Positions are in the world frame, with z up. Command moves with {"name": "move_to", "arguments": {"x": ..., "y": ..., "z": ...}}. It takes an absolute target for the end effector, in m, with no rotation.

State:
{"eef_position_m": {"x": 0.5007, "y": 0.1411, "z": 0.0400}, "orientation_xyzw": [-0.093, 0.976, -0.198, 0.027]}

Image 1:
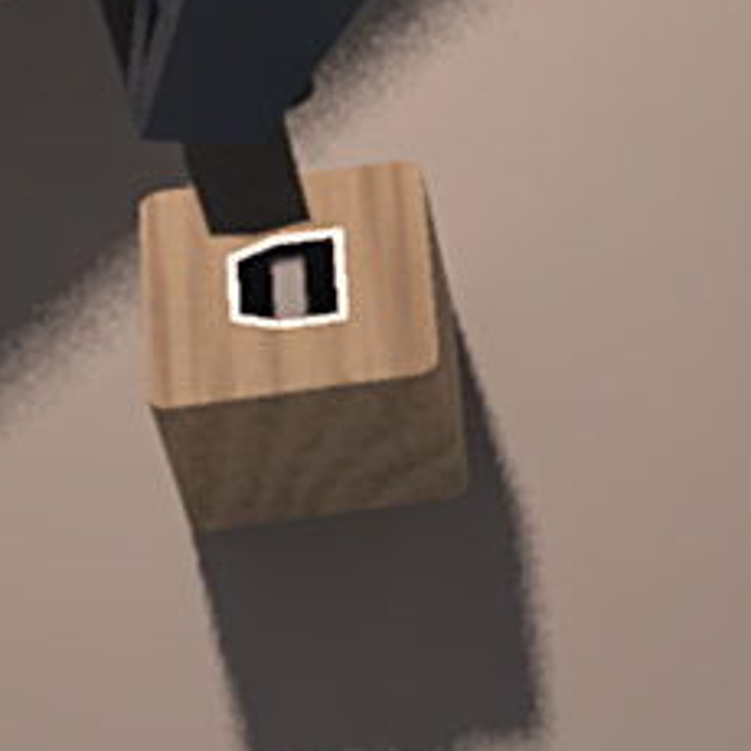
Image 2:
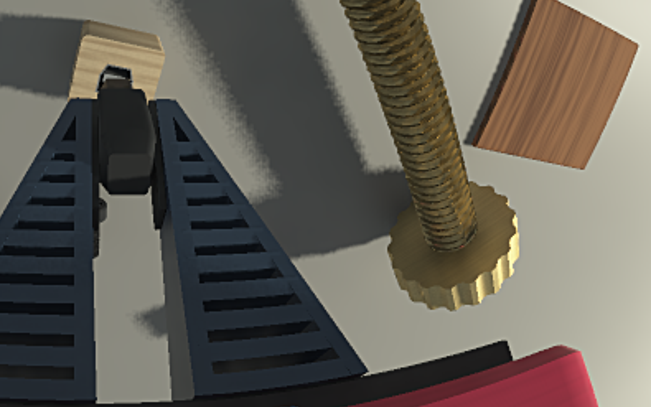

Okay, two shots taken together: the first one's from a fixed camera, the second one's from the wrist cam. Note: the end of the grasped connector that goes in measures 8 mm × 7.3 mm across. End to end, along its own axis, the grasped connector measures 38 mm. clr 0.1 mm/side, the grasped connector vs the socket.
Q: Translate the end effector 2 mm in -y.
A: {"name": "move_to", "arguments": {"x": 0.5007, "y": 0.1391, "z": 0.0400}}
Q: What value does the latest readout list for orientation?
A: [-0.093, 0.976, -0.198, 0.027]
